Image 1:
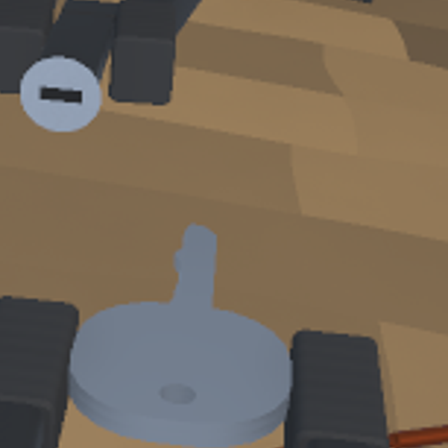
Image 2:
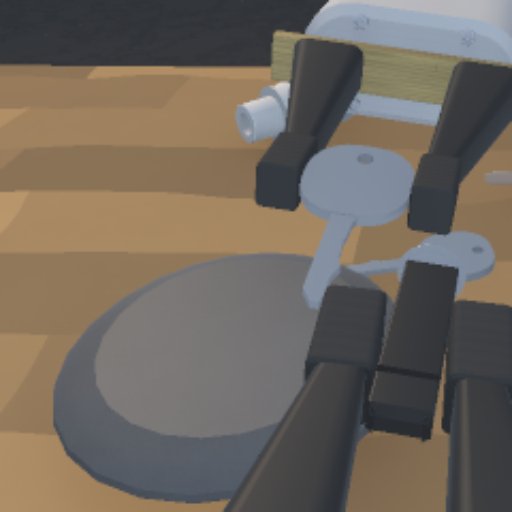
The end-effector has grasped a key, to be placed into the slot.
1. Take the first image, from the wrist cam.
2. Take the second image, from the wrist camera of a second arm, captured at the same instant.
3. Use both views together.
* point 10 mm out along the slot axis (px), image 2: [438, 241]
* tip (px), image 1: [196, 230]
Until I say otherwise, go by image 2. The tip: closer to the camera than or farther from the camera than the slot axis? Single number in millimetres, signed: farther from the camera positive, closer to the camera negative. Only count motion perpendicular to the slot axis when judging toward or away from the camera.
19.9
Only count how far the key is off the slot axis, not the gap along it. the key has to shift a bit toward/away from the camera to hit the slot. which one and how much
toward, 19.9 mm
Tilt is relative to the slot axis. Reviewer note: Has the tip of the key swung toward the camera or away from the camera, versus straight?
The tip has swung 7° away from the camera.
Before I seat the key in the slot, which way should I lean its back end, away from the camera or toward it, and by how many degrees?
Away from the camera, by 7 degrees.
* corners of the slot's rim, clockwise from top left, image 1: [39, 86], [82, 90], [81, 103], [38, 98]
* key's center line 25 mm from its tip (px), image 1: [187, 313]
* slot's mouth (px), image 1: [60, 94]
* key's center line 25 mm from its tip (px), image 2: [344, 220]
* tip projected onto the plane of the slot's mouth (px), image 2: [303, 328]
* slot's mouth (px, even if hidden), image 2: [431, 274]
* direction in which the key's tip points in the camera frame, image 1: [0.04, -0.21, 0.98]
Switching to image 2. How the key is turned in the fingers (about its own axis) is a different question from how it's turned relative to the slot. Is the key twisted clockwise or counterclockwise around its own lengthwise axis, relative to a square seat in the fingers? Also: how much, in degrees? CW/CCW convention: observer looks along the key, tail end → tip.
0°
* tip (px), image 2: [313, 304]
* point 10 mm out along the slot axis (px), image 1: [48, 125]
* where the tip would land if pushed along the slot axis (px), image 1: [198, 207]
